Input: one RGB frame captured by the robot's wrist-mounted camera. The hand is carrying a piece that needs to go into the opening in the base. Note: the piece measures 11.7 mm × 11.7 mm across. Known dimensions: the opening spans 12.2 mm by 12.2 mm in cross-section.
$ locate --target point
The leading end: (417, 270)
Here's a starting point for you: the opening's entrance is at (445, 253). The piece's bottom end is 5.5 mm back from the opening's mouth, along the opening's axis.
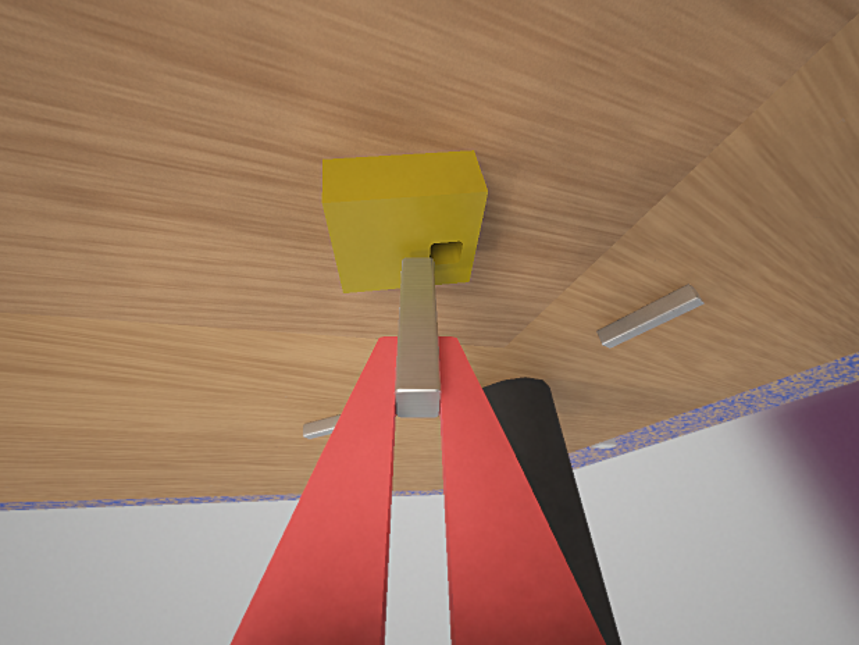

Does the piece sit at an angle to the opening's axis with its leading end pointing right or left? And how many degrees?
Right, 4°
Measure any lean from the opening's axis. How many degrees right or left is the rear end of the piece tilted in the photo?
4° left.
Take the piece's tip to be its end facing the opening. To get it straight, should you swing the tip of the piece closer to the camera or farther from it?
closer
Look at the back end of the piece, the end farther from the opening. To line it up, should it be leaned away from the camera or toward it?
Away
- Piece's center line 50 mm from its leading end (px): (417, 372)
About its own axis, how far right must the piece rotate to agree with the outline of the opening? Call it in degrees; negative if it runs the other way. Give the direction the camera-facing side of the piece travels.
0
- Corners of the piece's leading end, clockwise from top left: (403, 258), (432, 258), (432, 282), (403, 282)
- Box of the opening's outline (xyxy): [429, 241, 463, 265]
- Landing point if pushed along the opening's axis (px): (416, 259)
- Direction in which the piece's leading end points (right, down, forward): [0.00, -0.64, 0.76]
